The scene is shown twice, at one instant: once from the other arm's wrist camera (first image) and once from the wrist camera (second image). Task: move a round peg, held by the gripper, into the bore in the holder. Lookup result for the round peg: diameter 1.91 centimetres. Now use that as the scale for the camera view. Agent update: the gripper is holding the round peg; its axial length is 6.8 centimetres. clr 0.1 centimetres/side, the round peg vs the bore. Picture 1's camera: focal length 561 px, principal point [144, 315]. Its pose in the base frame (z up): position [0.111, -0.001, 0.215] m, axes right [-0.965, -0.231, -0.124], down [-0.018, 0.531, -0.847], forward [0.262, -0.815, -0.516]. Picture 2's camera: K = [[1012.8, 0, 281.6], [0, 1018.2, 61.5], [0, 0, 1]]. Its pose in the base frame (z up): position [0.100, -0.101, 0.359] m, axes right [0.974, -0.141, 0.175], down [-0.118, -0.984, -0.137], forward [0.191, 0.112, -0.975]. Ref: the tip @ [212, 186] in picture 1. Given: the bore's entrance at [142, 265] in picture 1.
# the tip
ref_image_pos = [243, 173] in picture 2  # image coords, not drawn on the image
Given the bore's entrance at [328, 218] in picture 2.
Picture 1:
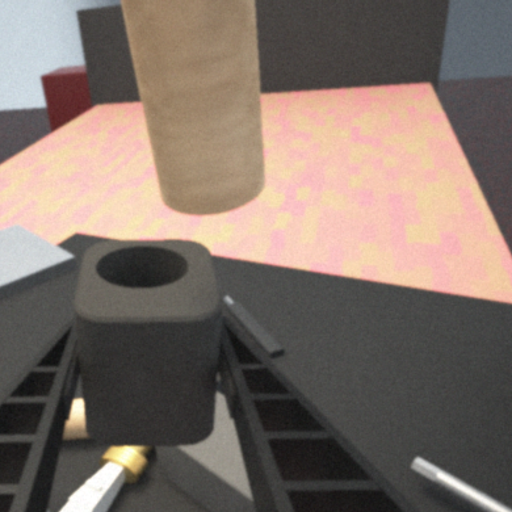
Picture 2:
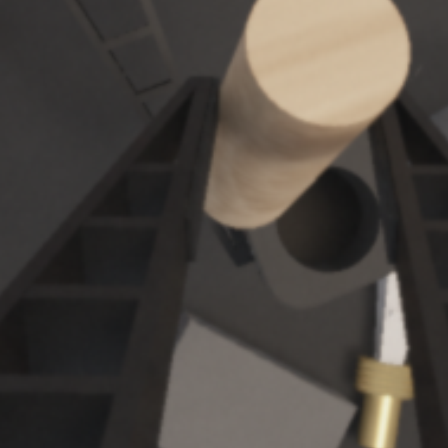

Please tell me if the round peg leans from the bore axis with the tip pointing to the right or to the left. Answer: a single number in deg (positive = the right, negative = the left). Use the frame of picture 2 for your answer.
-6
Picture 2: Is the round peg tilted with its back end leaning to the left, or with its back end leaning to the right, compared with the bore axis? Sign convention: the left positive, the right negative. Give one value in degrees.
-6
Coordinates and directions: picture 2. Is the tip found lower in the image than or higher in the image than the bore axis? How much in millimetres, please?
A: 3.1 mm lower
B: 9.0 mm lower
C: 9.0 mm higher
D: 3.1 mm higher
C
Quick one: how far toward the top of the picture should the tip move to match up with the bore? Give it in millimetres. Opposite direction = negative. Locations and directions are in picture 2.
-9.0
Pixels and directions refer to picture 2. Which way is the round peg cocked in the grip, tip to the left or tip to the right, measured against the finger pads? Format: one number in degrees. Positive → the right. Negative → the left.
-11
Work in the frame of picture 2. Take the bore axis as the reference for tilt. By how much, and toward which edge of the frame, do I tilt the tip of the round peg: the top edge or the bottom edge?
13° toward the top edge
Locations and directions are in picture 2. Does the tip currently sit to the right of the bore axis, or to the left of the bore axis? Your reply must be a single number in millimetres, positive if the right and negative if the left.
-17.7
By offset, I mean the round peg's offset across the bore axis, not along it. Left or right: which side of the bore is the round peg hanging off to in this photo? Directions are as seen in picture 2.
left
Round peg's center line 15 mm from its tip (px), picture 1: [201, 106]
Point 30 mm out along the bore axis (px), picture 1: [139, 130]
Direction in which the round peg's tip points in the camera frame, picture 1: [0.20, 0.74, 0.65]
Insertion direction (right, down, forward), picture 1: [0.02, 0.85, 0.53]
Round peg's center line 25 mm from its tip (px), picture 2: [267, 138]
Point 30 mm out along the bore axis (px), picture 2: [348, 227]
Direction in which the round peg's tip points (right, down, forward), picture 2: [-0.18, 0.32, 0.93]
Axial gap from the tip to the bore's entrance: 23.4 mm
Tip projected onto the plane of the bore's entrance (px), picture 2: [240, 173]
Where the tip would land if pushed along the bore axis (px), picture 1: [206, 297]
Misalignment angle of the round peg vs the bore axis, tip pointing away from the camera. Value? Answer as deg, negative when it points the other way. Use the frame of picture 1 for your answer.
10
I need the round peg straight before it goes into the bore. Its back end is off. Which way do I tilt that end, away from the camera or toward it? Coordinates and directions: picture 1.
Away from the camera.
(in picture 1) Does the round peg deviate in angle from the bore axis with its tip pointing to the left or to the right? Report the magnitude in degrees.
10° right
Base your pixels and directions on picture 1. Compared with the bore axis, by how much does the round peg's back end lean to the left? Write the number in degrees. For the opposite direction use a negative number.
10
